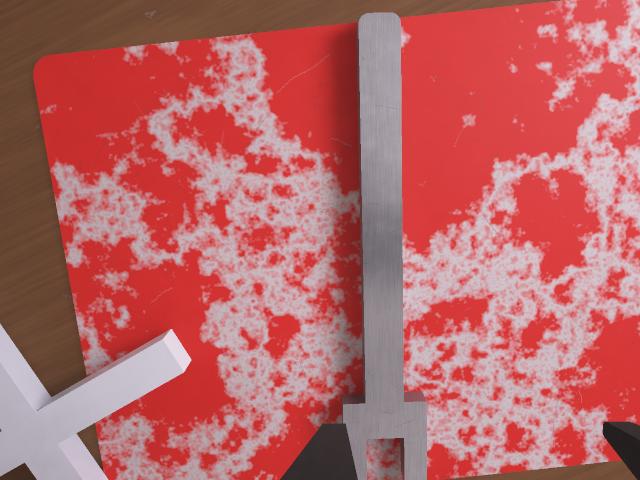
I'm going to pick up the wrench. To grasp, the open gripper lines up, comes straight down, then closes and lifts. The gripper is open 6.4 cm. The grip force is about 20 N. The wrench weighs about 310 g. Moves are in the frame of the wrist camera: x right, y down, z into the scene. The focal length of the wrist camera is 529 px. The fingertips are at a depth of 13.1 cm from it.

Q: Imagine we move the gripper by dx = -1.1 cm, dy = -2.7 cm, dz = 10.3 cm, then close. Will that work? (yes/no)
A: yes

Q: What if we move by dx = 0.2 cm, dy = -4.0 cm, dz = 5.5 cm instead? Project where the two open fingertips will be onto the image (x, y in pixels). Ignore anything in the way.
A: (344, 259) and (525, 258)
